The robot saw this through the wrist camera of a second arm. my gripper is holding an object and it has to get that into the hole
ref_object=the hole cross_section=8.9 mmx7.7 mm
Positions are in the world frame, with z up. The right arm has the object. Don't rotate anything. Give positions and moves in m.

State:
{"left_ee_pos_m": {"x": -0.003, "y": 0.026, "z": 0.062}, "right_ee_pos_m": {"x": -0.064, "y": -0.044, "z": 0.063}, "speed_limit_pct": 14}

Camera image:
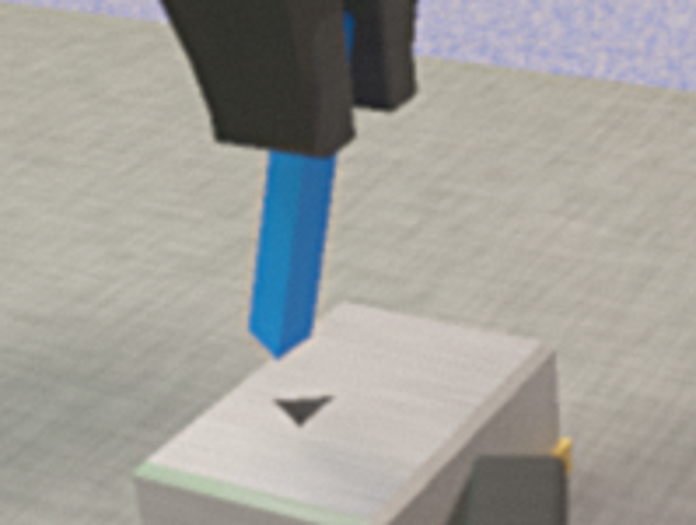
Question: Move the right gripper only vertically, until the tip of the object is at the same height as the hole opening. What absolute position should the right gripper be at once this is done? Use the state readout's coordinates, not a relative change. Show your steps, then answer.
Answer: Now at {"x": -0.064, "y": -0.044, "z": 0.063}
Move by {"x": 0.000, "y": 0.000, "z": -0.010}
x: -0.064 + 0.000 = -0.064
y: -0.044 + 0.000 = -0.044
z: 0.063 - 0.010 = 0.053
Answer: {"x": -0.064, "y": -0.044, "z": 0.053}
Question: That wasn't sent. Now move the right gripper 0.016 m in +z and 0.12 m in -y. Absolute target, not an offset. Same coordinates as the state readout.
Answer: {"x": -0.064, "y": -0.164, "z": 0.079}
